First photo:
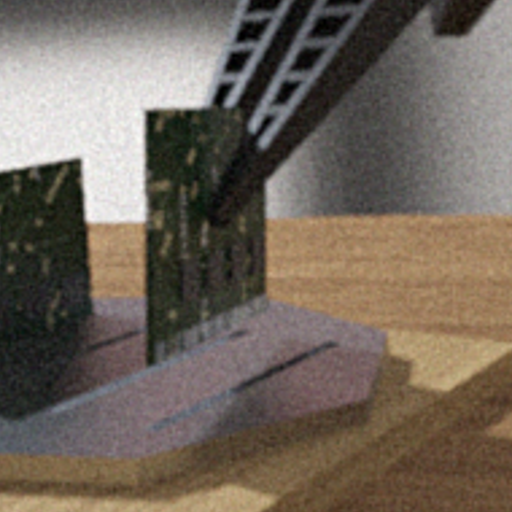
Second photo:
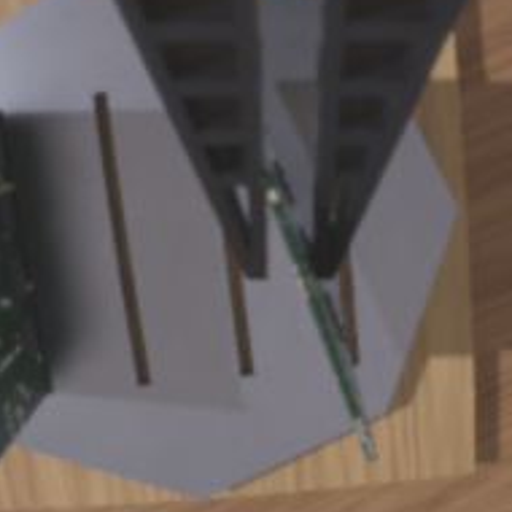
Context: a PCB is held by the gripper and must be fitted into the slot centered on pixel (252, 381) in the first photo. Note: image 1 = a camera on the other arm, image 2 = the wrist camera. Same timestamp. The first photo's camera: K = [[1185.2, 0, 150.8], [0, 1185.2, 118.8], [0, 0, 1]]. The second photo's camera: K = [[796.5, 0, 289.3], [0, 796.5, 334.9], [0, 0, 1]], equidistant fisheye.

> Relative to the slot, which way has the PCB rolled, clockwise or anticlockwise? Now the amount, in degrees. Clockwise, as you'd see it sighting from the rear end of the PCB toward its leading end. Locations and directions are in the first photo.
15 degrees anticlockwise
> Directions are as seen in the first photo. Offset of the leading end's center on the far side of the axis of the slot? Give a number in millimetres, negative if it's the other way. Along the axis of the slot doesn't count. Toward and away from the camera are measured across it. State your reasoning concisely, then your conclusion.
Leading end at (214, 335), slot at (252, 381)
Gap along the axis ≈ 8.7 mm
Pushed straight in, it lands at (216, 375)
Its miss has a component of 7.4 px further from the camera
Scale that way ≈ 1.39 px/mm
Offset = 7.4 / 1.39 = 5.3 mm
Answer: 5.3
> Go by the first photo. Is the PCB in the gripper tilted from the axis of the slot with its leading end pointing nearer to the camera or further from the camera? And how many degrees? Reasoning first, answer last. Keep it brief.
If it were straight, the PCB would be seen about 76° from end-on
It's seen about 79° from end-on
Its rear end leans 79 - 76 = 3° further from the camera, so its leading end points nearer to the camera
Answer: 3 degrees nearer
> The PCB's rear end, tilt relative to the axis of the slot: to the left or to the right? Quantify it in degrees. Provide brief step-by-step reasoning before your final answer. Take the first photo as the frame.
Leading end at (214, 335)
30 mm back along its center line: (212, 192)
If it were straight, that would be at (205, 193)
The difference has a component of 7.2 px to the right
At about 4.78 px/mm, that's 7.2 / 4.78 = 1.5 mm
Its rear end leans asin(1.5 / 30) = 3° that way, so its leading end points to the left
Answer: 3 degrees right
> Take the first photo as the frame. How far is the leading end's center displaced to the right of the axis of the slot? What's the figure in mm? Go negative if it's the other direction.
-7.4
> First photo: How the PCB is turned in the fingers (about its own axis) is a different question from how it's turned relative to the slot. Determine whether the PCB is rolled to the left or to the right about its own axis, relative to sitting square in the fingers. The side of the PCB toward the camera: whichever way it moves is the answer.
Right
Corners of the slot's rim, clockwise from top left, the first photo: (142, 429), (329, 340), (341, 342), (156, 432)
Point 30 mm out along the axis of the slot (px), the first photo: (243, 237)
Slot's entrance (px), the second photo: (340, 220)
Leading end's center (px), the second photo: (298, 231)
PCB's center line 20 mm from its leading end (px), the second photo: (299, 242)
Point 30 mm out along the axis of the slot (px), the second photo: (349, 248)
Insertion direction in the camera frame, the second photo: [0.01, -0.31, 0.95]
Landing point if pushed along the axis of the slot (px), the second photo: (298, 224)
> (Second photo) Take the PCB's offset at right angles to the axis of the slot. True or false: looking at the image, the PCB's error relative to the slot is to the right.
False
